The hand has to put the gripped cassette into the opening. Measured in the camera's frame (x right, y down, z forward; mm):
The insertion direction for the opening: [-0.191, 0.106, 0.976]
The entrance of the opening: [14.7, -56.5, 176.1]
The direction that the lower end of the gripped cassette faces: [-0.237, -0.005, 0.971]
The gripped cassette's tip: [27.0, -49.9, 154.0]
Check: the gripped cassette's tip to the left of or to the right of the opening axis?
Right
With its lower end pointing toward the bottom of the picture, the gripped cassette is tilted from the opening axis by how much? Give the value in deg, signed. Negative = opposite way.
-6
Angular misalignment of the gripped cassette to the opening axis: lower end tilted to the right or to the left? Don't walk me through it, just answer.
Left
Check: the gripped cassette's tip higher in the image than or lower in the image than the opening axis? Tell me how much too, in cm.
Lower, 0.9 cm
